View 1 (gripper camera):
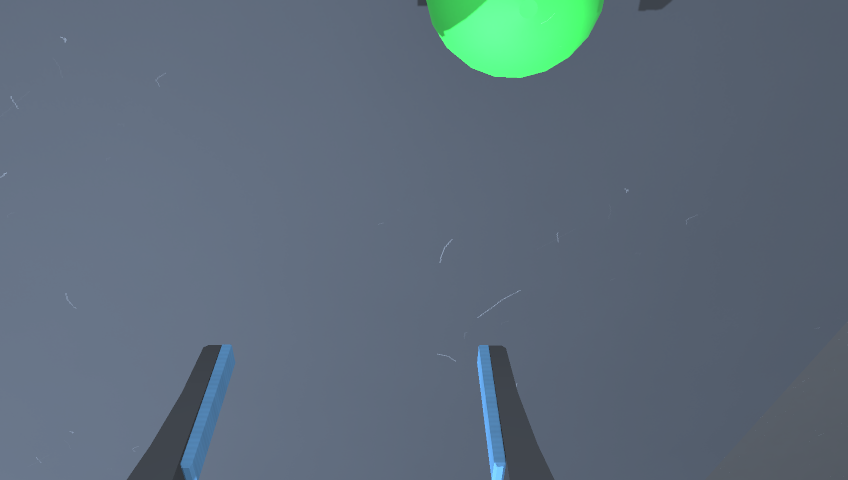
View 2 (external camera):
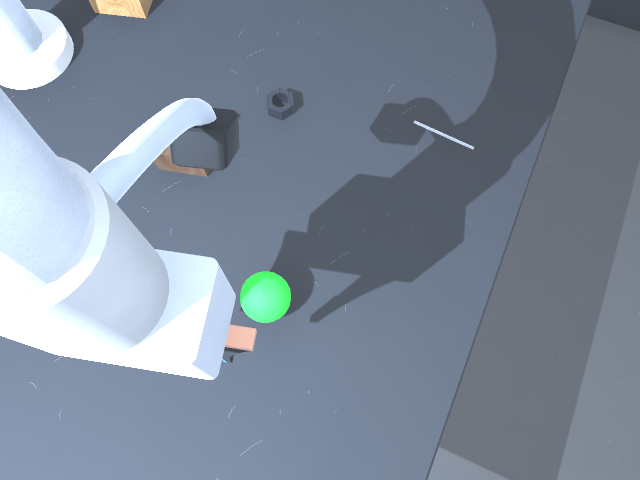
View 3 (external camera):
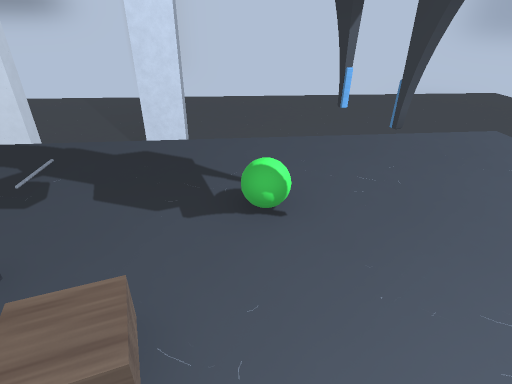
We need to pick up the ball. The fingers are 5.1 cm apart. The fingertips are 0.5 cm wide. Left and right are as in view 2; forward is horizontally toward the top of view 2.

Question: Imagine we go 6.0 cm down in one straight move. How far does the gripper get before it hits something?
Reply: All the way
